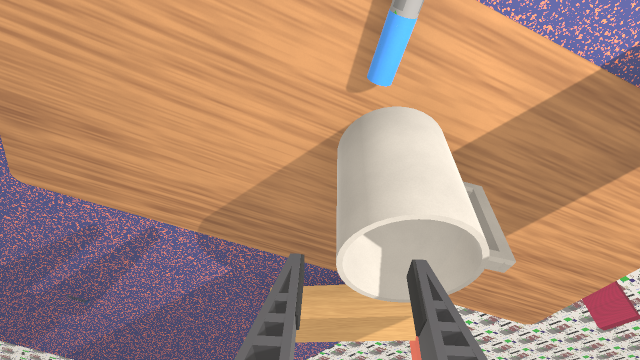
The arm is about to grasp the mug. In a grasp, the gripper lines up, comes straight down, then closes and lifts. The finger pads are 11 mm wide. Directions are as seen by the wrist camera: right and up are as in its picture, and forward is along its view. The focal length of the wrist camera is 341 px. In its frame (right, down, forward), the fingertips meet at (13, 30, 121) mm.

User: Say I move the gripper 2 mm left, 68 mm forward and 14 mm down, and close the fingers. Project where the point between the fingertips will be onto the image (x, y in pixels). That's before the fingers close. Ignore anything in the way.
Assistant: (339, 260)

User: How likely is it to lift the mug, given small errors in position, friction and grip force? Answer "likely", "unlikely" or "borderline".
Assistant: borderline

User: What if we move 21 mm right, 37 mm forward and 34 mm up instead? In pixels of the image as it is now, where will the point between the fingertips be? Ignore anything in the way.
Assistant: (393, 171)

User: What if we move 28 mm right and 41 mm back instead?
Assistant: (496, 309)

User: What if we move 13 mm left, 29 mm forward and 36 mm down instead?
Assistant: (319, 331)

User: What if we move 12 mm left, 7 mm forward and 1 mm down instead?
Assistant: (322, 263)
